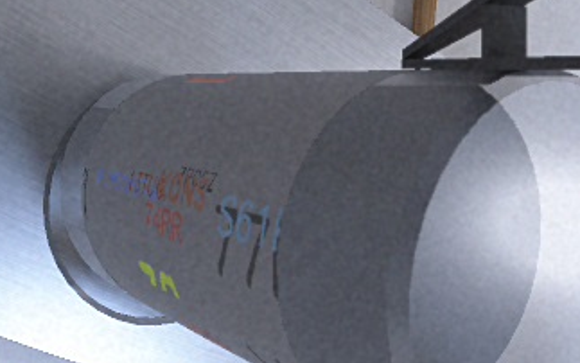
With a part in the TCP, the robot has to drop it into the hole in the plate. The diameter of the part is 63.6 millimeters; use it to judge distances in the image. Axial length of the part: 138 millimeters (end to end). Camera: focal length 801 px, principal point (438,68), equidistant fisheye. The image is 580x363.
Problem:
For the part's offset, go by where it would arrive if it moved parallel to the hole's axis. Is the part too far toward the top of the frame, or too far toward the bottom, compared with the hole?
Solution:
Too far toward the top
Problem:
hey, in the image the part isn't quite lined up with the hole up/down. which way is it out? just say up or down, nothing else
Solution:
up
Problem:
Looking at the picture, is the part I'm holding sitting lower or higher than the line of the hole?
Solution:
higher
